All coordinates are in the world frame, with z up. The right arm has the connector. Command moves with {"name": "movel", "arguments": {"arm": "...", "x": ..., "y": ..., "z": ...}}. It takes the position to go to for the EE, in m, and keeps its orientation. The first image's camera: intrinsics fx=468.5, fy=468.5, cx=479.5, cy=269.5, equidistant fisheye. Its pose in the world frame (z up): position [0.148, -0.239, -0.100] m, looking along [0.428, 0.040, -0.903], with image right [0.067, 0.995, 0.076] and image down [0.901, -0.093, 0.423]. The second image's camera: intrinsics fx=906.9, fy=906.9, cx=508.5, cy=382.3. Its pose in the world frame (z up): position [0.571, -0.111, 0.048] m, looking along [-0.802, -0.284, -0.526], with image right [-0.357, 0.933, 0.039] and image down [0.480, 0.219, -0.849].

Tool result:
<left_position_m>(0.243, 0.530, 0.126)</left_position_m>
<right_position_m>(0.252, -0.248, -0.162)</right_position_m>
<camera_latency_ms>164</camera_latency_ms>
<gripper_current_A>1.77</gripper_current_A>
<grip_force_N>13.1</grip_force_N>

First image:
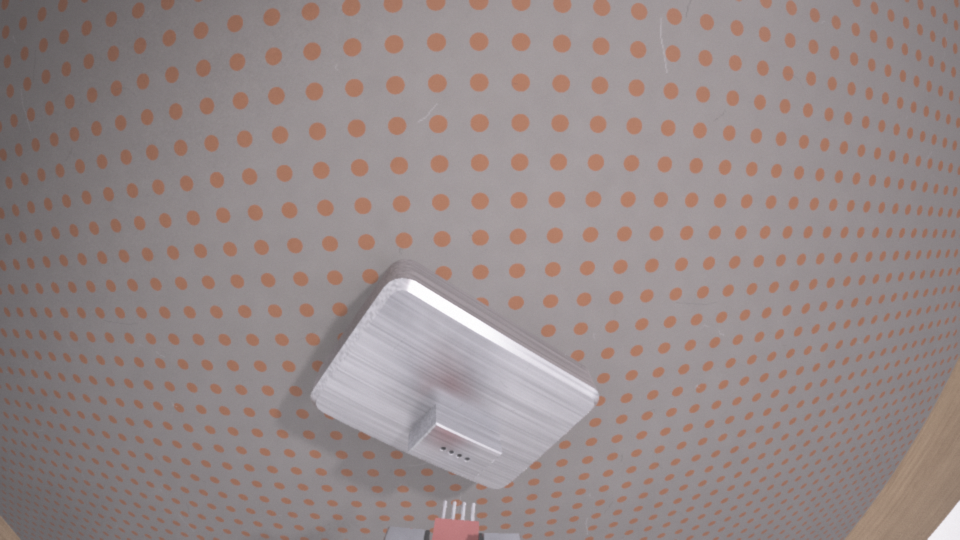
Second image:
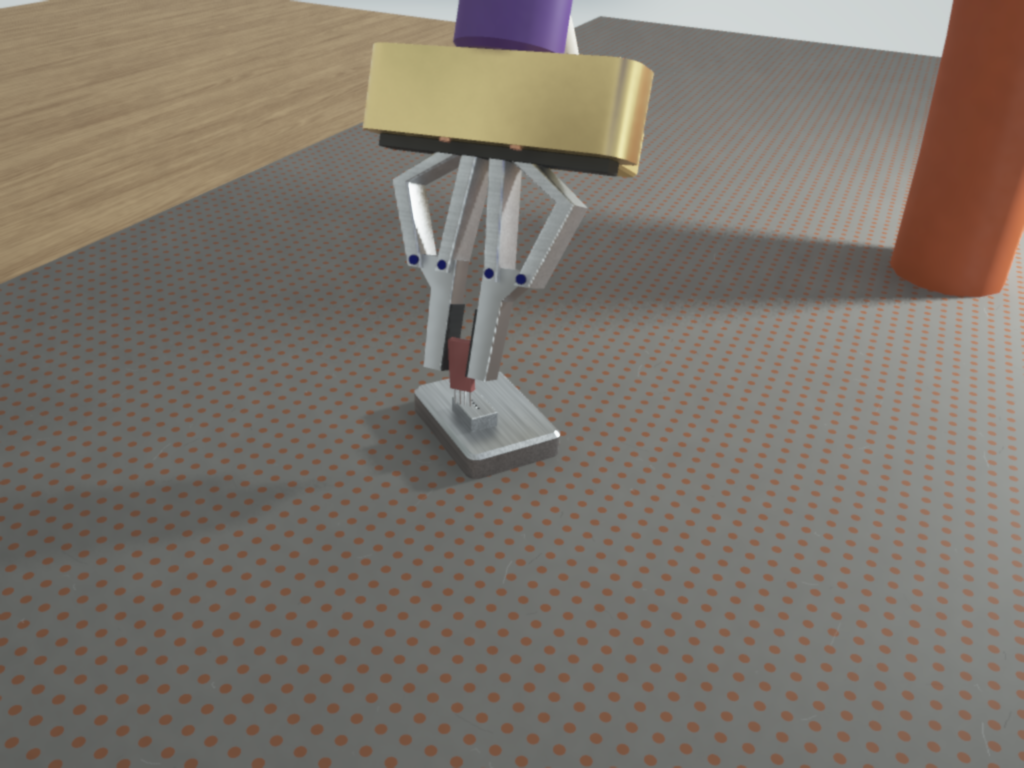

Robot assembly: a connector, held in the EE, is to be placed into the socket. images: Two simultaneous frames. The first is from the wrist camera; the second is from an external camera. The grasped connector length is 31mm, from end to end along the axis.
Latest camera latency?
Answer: 164 ms
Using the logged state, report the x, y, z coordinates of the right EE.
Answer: (0.252, -0.248, -0.162)
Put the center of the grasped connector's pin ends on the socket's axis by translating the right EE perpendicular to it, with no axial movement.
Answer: {"name": "movel", "arguments": {"arm": "right", "x": 0.240, "y": -0.248, "z": -0.162}}
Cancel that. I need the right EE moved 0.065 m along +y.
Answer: {"name": "movel", "arguments": {"arm": "right", "x": 0.252, "y": -0.183, "z": -0.162}}
